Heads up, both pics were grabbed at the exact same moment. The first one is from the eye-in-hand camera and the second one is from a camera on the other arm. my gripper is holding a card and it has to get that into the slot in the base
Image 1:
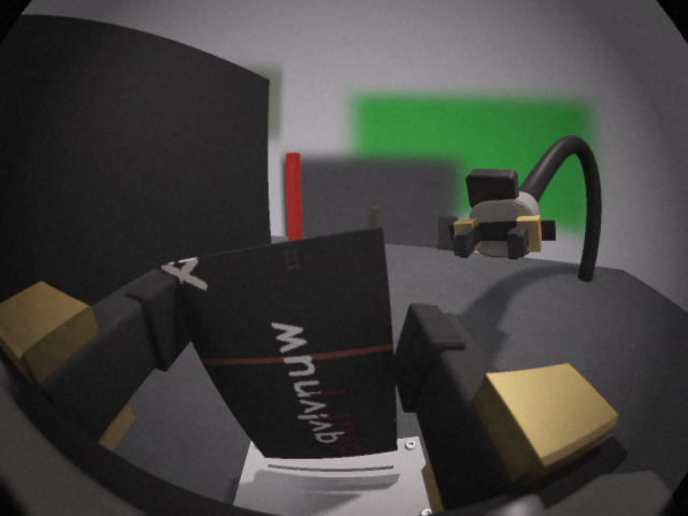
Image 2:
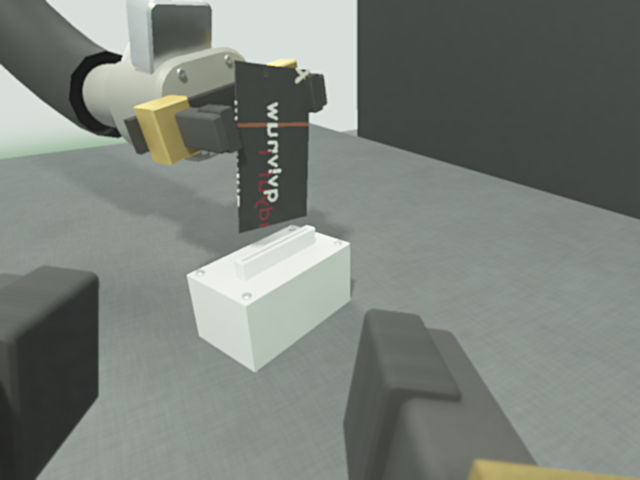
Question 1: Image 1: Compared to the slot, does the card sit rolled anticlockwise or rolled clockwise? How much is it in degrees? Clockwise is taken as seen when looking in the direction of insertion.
0 degrees

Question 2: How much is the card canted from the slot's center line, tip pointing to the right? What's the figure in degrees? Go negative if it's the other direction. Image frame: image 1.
9

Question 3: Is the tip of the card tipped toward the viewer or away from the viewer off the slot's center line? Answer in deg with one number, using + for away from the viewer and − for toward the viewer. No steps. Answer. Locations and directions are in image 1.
1
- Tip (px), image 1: (328,457)
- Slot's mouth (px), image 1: (329,470)
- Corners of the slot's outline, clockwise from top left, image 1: (269,464), (391,465), (392,468), (268,467)
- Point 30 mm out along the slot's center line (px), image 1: (326,436)
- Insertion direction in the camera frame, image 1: [0.00, 0.96, 0.28]
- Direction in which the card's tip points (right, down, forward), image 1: [0.15, 0.94, 0.31]
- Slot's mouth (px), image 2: (277,243)
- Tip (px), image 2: (275,224)
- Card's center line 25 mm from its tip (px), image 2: (275,181)
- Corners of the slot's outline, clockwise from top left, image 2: (241,260), (306,228), (308,228), (243,261)
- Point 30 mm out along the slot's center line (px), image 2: (272,195)
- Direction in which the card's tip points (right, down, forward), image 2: [-0.04, 0.95, 0.31]
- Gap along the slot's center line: 13 mm
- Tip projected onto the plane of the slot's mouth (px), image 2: (277,243)
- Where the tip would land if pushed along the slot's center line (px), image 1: (330,470)

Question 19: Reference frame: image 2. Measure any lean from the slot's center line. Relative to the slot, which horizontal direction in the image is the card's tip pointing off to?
Left

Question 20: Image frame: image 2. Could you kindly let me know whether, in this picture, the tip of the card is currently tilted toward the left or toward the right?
The tip is tilted toward the left.
